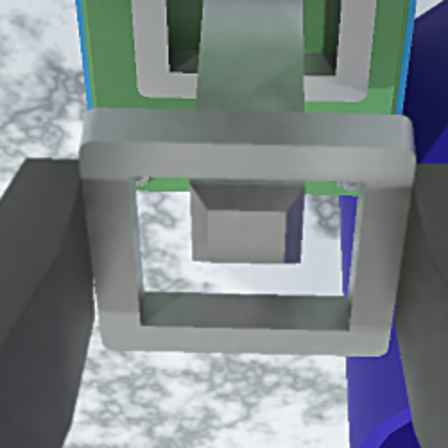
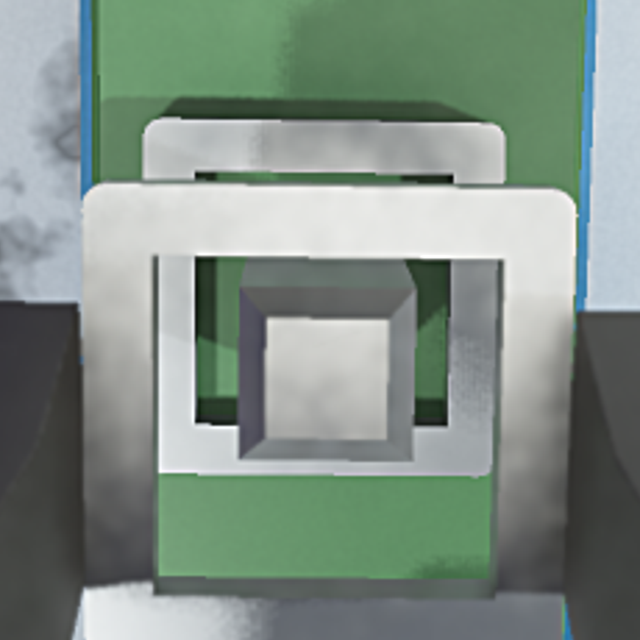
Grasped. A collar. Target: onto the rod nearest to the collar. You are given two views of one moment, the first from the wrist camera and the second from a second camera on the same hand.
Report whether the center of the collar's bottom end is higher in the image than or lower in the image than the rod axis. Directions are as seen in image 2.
Lower
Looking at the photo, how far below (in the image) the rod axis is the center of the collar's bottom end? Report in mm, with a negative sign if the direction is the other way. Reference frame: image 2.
2.4
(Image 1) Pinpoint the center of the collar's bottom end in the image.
(246, 223)
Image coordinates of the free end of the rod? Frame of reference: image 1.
(246, 238)
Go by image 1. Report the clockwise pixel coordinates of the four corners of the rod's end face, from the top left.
(207, 210), (286, 212), (283, 264), (208, 262)
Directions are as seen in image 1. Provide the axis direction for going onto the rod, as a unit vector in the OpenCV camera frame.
[0.02, -0.72, 0.70]
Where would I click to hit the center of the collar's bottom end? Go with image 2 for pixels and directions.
(326, 415)
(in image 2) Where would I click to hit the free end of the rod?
(326, 379)
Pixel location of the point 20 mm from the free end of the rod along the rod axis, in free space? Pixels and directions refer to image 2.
(330, 440)
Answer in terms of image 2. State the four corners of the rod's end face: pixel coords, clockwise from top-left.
(266, 318), (388, 320), (386, 439), (265, 438)
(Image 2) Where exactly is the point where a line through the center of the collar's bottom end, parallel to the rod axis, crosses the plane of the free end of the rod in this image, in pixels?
(326, 415)
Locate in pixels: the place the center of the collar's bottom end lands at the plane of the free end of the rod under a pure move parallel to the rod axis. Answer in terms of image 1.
(246, 222)
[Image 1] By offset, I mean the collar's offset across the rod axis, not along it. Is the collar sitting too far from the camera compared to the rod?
No
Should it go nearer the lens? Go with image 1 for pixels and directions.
No
